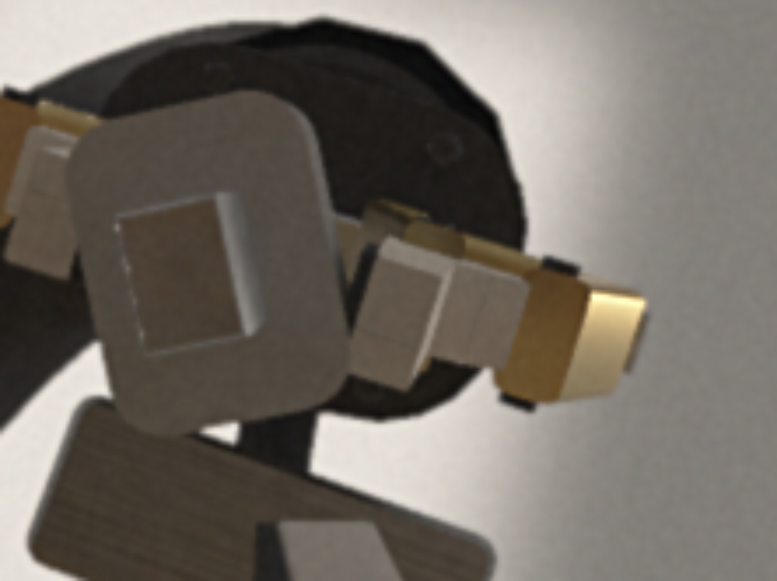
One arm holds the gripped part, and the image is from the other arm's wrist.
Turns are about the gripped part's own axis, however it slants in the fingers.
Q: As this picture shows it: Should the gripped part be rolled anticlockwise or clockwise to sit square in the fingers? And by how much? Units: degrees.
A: Clockwise, 30 degrees
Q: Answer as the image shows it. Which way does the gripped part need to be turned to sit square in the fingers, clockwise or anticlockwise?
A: Clockwise
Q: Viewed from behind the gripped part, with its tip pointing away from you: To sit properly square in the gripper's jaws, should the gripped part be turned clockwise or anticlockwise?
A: Anticlockwise
